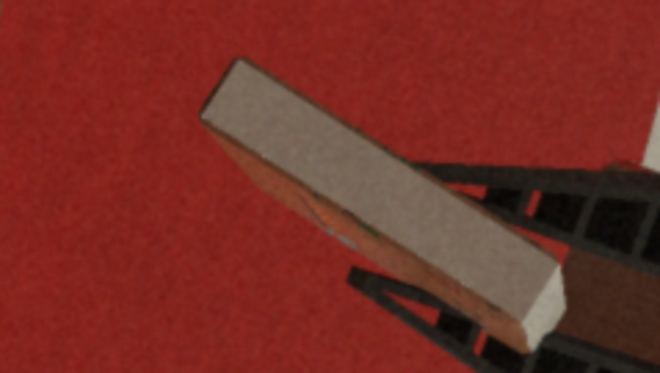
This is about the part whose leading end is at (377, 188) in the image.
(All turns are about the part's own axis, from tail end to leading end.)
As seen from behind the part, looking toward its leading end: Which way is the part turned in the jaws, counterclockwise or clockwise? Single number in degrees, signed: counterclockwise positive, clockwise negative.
11

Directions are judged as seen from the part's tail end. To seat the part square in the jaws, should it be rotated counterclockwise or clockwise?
Clockwise
